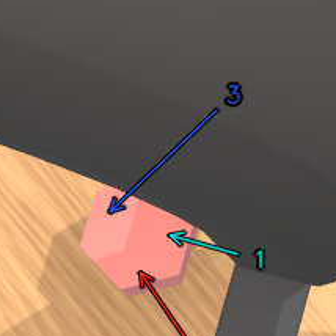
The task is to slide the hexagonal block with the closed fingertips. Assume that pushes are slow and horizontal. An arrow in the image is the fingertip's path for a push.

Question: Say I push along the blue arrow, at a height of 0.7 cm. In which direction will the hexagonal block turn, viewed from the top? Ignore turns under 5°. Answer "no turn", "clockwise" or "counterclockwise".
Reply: counterclockwise
